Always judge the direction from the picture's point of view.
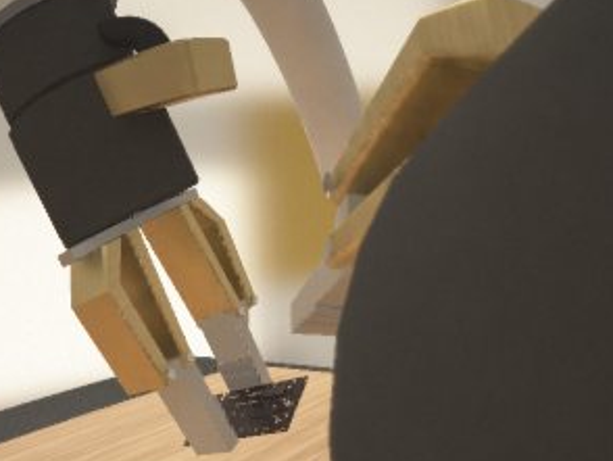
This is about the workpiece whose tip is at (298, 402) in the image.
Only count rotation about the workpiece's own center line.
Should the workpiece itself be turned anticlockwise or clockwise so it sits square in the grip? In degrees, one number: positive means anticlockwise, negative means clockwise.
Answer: -13
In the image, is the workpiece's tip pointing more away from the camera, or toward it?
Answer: Toward
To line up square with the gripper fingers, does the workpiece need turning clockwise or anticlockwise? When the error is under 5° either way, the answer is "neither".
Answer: Clockwise
